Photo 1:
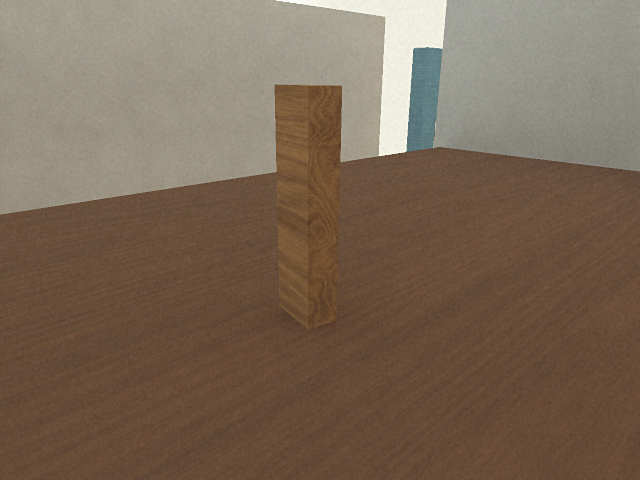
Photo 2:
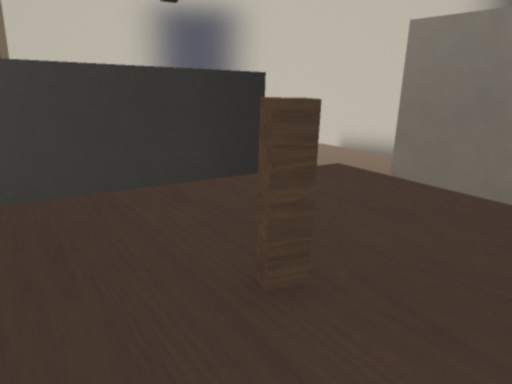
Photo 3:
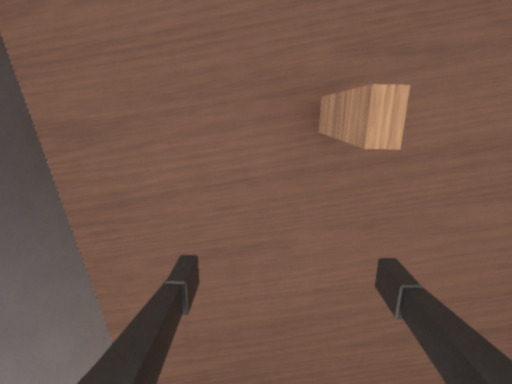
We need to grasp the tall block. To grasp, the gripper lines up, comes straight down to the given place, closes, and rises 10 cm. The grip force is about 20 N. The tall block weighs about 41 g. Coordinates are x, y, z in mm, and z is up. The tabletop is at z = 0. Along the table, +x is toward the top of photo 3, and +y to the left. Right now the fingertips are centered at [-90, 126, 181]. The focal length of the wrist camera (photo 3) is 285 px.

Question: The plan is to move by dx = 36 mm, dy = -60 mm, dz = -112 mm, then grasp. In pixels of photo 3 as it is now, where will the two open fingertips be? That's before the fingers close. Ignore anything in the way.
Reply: [316, 136] and [405, 137]

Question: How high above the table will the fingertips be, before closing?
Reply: 69 mm

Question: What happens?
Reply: It's held firmly, and lifts cleanly.

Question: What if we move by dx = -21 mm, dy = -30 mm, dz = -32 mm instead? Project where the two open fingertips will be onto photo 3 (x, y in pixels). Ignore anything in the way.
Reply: [277, 274] and [407, 276]

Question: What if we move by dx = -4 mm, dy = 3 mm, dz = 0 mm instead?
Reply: [190, 280] and [365, 283]

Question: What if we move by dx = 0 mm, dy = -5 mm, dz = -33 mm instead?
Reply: [224, 231] and [358, 233]

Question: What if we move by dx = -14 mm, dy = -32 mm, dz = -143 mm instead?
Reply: [272, 194] and [345, 195]

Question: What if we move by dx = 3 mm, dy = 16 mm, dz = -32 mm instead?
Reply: [178, 225] and [313, 227]

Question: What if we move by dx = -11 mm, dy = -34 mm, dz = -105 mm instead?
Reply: [278, 204] and [364, 205]

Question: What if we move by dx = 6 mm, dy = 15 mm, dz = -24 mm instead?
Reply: [175, 226] and [319, 228]

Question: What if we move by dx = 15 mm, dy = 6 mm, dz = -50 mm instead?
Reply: [206, 188] and [328, 190]
